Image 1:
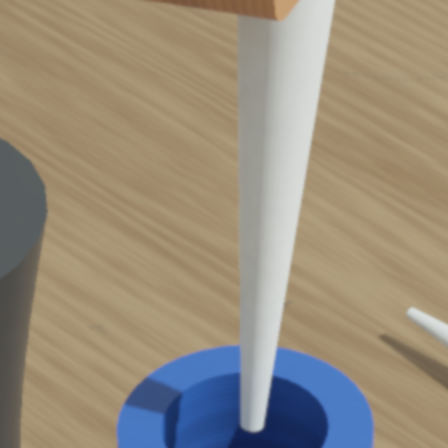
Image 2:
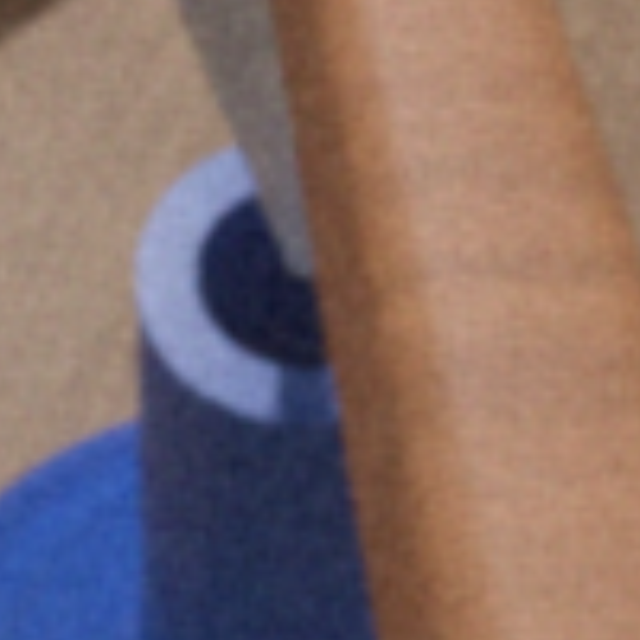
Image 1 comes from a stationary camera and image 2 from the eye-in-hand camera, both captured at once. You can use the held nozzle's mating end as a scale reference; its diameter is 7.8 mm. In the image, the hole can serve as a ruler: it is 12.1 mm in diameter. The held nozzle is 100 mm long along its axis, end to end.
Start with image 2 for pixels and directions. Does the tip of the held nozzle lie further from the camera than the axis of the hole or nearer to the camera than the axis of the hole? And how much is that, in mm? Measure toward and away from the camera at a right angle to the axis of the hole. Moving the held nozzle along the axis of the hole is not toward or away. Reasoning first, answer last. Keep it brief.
Image 2: tip at (303, 261), hole at (303, 274)
Image 1: tip at (251, 425), hole at (244, 426)
Let g be the gap along the axis, d the offset away from image 2's camera, and s the offset to the right in image 2
s ≈ 0.0 mm
In image 2 it looks 0.7 mm out along the axis: 0.56 g + 0.83 d = 0.7
In image 1 it looks 0.1 mm out along the axis: 0.75 g - 0.34 d - 0.56 s = 0.1
Solving: g = 0.4 mm, d = 0.6 mm
So: Further, 0.6 mm

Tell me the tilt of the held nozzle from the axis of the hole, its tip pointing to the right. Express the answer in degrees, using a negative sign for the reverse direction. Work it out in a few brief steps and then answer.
Tip at (303, 261)
20 mm back along its center line: (235, 35)
If it were straight, that would be at (314, 32)
The difference has a component of 78.0 px to the left
At about 19.53 px/mm, that's 78.0 / 19.53 = 4.0 mm
Its tail end leans asin(4.0 / 20) = 12° that way, so its tip points to the right
So: 12
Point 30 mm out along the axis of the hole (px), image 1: (232, 81)
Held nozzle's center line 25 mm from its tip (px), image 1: (276, 109)
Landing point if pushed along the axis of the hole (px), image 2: (302, 265)
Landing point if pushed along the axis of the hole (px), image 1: (252, 428)

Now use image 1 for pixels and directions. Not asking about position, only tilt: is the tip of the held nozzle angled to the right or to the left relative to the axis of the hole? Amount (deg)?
Left, 6 degrees

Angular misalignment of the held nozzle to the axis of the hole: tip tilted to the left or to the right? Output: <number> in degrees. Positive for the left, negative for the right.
6

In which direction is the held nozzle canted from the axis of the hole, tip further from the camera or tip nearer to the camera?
Nearer
